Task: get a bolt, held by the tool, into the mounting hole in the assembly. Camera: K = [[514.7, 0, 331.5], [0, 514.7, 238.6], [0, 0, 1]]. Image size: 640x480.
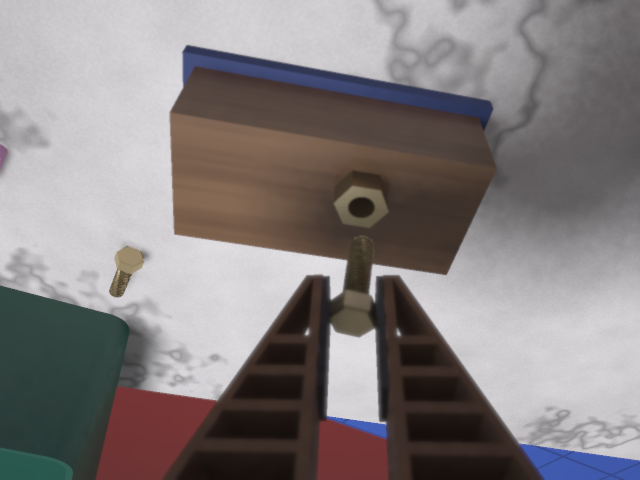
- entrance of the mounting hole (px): (361, 207)
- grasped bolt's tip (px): (362, 244)
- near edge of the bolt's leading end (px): (361, 235)
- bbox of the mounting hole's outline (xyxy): [347, 196, 374, 218]
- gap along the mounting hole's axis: 14.8 mm
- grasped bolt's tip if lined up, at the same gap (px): (362, 245)
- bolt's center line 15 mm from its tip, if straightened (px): (362, 291)
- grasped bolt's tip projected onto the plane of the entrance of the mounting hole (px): (361, 206)
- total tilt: 6°
